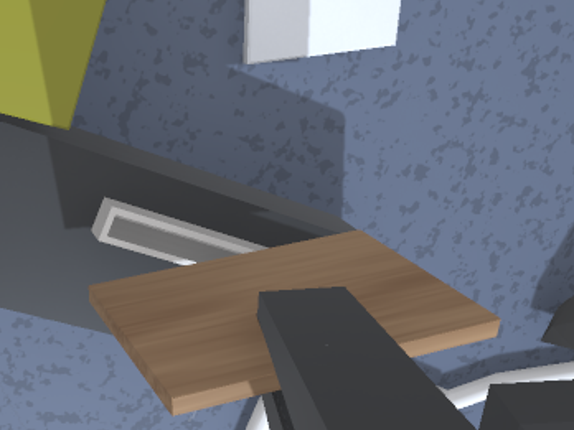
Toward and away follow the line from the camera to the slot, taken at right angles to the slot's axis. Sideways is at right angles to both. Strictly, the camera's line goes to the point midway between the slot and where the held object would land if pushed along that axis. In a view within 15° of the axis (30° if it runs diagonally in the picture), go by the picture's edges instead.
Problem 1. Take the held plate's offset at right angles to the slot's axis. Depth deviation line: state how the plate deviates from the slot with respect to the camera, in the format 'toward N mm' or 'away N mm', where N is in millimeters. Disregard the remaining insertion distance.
toward 4.3 mm

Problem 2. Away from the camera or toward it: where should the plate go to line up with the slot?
Away from it

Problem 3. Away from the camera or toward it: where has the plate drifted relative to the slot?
Toward it

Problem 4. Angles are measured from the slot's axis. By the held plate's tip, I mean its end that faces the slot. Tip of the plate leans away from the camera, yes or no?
No

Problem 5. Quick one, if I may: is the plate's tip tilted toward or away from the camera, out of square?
Toward

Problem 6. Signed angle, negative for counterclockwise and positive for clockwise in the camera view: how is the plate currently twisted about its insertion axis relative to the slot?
-26°
